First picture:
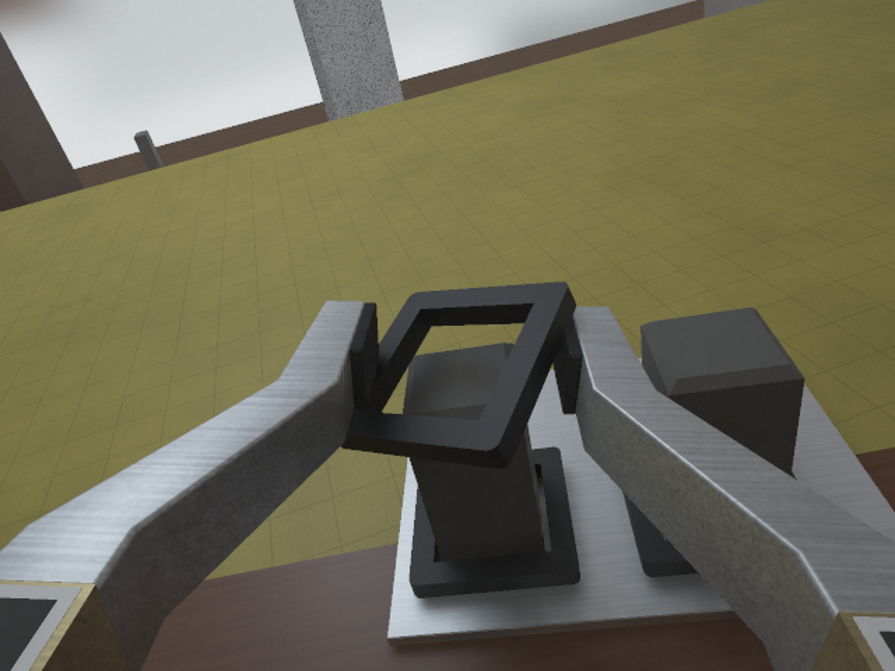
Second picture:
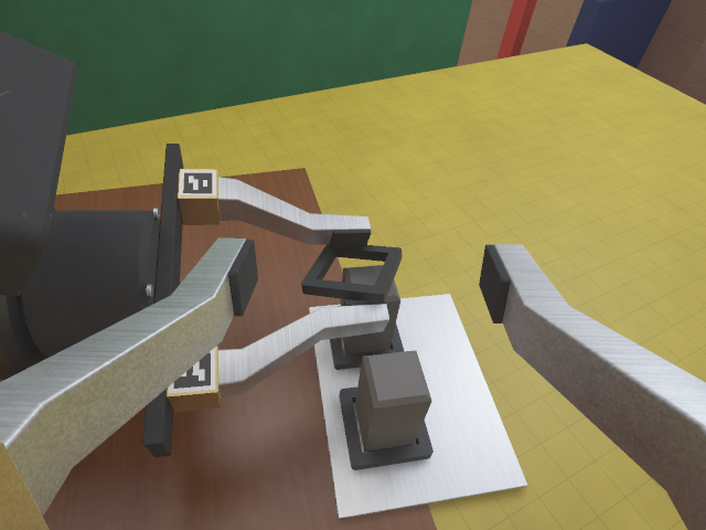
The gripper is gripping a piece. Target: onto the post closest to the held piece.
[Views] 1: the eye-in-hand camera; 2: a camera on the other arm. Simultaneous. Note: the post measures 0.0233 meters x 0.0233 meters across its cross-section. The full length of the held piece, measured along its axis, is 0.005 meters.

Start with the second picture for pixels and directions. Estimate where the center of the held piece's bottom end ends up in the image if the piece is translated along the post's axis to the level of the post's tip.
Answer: [353, 285]
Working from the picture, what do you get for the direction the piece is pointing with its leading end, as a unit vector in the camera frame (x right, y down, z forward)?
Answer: [0.08, 0.84, 0.54]
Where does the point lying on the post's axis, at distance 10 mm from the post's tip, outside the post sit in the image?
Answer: [373, 266]
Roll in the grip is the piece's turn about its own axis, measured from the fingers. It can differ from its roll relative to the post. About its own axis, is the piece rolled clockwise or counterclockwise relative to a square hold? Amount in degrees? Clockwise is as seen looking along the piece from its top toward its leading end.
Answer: clockwise, 24.4 deg
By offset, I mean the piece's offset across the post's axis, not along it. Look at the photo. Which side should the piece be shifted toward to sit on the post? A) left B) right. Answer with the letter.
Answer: B
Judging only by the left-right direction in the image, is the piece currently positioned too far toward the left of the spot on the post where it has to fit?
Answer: Yes
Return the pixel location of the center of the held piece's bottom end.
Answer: [354, 274]
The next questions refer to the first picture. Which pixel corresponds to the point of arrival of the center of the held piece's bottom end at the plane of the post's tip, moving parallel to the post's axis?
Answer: [464, 404]
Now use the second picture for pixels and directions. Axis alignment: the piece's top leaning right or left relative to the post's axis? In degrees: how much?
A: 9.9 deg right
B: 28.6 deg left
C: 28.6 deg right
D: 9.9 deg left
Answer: D
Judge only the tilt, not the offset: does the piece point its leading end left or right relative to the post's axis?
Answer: right
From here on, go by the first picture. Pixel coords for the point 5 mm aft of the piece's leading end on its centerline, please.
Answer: [445, 357]
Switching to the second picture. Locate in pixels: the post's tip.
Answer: [371, 281]
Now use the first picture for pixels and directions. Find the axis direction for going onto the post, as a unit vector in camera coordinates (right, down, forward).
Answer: [0.20, 0.82, 0.54]
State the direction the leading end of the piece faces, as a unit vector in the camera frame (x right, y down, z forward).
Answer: [0.44, 0.69, 0.57]
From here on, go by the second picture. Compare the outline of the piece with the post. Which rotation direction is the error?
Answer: Clockwise
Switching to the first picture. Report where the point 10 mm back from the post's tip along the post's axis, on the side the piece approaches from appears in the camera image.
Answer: [449, 336]
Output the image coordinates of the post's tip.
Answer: [458, 376]
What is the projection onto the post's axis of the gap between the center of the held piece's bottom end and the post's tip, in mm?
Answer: 7.1 mm
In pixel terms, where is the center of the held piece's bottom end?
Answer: [457, 375]
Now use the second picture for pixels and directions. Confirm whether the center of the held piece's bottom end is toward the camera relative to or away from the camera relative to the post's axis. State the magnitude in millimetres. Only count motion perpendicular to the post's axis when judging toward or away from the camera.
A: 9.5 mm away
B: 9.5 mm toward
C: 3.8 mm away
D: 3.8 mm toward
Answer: D
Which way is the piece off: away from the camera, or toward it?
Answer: toward
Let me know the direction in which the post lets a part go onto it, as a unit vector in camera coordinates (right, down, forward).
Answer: [-0.07, 0.68, 0.73]
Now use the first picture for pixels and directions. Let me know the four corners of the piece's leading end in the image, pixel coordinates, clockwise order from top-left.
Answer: [422, 309], [579, 301], [508, 471], [337, 448]
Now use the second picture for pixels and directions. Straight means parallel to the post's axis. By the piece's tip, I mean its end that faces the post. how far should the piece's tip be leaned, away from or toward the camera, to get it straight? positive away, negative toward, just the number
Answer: +12.8°
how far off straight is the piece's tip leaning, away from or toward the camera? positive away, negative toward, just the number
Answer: -12.8°
